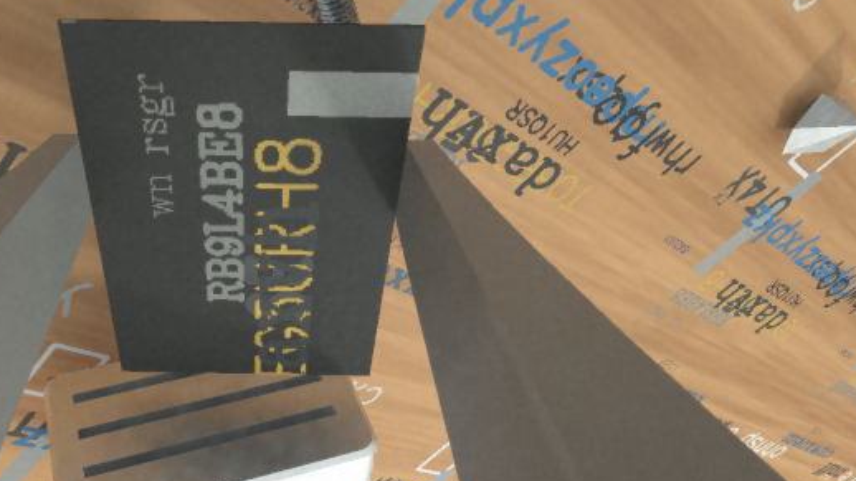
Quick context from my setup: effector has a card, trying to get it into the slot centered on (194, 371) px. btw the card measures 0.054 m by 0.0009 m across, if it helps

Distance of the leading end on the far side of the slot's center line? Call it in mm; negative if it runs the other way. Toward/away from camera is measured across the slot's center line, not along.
-7.6

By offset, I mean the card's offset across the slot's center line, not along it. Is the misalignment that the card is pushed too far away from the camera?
No

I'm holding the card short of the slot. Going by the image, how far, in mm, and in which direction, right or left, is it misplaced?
11.5 mm, right

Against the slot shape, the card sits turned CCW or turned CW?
CW

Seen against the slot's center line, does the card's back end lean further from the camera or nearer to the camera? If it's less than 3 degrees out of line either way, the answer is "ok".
ok
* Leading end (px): (245, 372)
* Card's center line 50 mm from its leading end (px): (243, 203)
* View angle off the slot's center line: 36.3 degrees
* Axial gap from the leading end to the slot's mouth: 8.7 mm
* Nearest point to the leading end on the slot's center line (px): (192, 347)
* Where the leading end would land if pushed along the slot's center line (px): (245, 395)
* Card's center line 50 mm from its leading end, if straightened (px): (243, 203)
